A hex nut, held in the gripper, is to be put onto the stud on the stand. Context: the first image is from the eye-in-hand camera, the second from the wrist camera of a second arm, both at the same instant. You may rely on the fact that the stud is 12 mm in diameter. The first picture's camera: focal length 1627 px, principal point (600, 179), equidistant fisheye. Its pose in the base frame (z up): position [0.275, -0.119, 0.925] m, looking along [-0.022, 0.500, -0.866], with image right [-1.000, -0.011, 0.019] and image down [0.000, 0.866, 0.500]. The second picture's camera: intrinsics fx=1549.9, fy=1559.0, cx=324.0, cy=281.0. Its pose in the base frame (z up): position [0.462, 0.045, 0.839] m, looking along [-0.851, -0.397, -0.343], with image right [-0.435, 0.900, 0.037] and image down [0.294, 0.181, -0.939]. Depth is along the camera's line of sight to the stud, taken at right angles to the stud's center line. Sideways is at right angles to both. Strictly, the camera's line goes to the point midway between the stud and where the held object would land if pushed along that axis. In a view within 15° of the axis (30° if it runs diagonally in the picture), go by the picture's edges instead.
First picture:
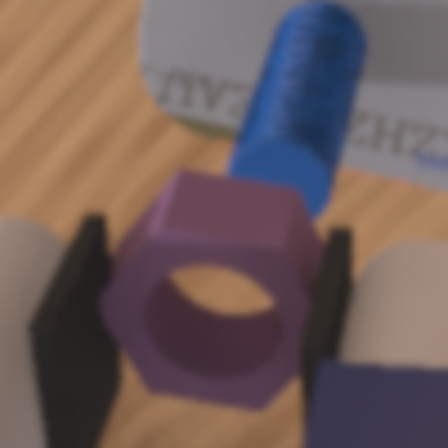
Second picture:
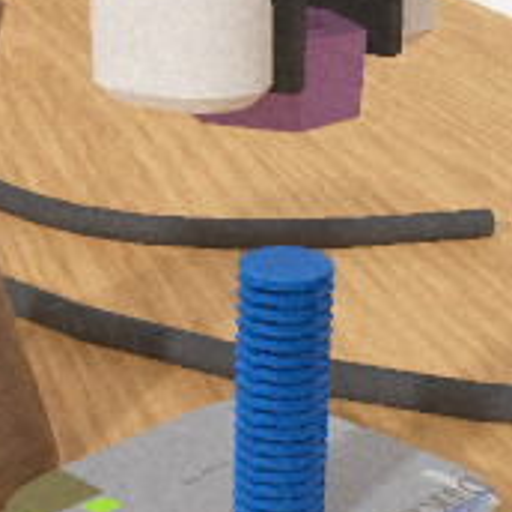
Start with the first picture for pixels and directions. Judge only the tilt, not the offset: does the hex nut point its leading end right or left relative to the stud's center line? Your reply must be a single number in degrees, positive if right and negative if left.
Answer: -1

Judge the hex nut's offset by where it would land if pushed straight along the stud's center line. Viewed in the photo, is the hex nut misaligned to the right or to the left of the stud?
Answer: Left

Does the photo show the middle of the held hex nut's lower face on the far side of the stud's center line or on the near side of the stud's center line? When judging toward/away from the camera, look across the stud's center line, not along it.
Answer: near side

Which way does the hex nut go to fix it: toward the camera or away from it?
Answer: Away from the camera, 2 mm.

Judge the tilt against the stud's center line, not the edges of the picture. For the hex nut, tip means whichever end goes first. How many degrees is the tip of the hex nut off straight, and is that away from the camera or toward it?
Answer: 2°, toward the camera

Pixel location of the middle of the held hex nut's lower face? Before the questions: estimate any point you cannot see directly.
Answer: (230, 259)

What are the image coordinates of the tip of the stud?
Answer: (277, 186)

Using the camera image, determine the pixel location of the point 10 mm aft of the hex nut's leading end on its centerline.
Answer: (212, 322)

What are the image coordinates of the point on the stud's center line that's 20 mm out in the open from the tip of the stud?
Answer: (246, 291)

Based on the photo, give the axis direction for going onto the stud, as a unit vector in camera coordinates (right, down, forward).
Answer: [-0.02, -0.50, 0.87]

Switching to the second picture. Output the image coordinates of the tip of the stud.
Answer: (286, 261)

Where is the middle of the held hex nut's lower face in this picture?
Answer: (264, 108)

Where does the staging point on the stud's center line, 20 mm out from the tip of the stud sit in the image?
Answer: (291, 95)

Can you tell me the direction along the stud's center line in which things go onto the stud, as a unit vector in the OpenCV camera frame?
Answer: [-0.04, 0.94, 0.34]

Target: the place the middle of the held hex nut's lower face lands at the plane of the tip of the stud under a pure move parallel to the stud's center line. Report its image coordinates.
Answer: (260, 260)

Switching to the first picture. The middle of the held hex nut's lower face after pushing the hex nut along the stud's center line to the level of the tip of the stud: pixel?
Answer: (260, 164)
